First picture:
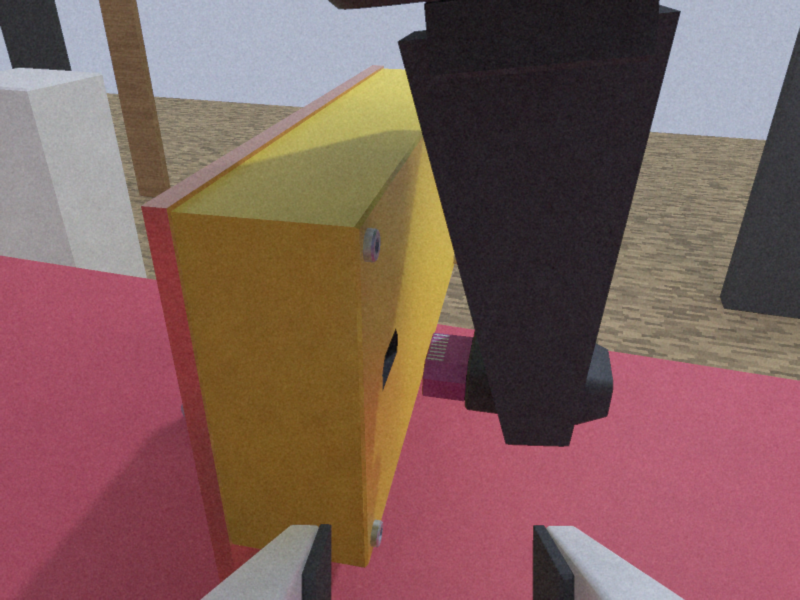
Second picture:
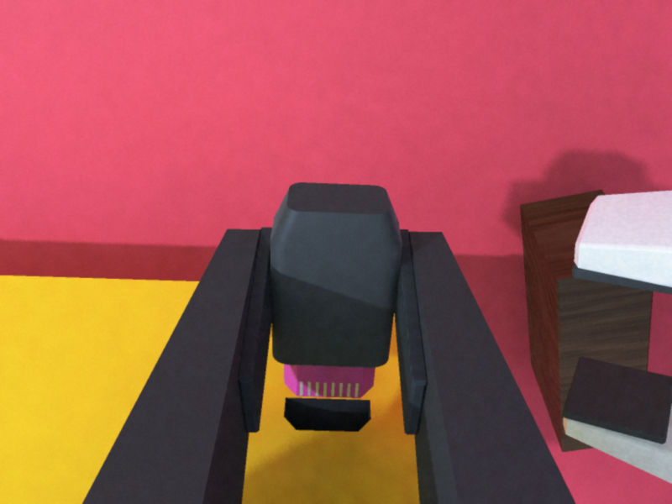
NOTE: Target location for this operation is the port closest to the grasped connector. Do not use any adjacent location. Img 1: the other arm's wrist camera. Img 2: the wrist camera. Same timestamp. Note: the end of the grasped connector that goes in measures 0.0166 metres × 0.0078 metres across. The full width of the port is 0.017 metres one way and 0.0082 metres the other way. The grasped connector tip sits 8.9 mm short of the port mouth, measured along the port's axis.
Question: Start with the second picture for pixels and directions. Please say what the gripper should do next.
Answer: It's lined up and straight, so slide it straight in.
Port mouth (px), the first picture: (390, 356)
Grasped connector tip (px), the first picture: (428, 360)
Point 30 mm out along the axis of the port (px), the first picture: (521, 371)
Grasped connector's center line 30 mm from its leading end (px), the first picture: (562, 376)
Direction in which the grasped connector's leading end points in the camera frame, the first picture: [-0.98, -0.10, 0.17]
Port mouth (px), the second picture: (327, 414)
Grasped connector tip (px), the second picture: (328, 382)
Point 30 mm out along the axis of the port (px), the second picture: (332, 292)
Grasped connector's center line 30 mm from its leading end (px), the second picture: (335, 249)
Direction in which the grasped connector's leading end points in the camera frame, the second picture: [-0.04, 0.83, 0.56]
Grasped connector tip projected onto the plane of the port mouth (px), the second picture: (327, 415)
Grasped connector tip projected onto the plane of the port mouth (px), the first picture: (390, 355)
